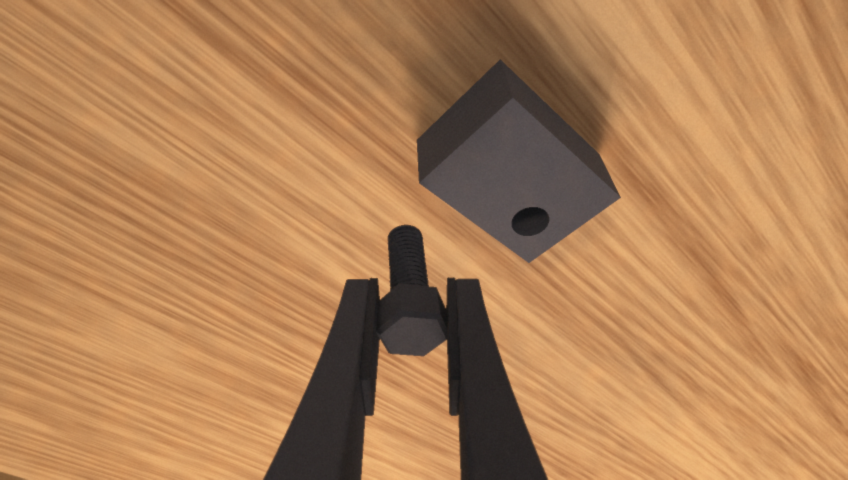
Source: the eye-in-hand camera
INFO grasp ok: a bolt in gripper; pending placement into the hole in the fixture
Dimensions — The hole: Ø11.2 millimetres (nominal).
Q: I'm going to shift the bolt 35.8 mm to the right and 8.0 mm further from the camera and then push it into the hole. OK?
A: Not yet. Tilt the bolt's tail end 2 degrees to the left, pivoting on its leading end. Then make that move, and push it straight in.
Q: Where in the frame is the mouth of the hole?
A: [530, 221]
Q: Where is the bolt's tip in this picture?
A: [405, 237]
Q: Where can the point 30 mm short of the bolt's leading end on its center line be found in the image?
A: [412, 320]
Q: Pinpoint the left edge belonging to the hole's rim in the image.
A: [511, 224]
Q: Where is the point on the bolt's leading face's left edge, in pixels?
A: [388, 240]
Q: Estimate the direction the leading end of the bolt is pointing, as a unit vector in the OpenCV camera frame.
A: [-0.08, -0.66, 0.74]
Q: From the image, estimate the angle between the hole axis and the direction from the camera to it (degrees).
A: 42 degrees
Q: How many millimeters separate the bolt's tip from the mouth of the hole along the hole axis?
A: 7.7 mm
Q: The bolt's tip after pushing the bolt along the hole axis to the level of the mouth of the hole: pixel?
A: [404, 219]
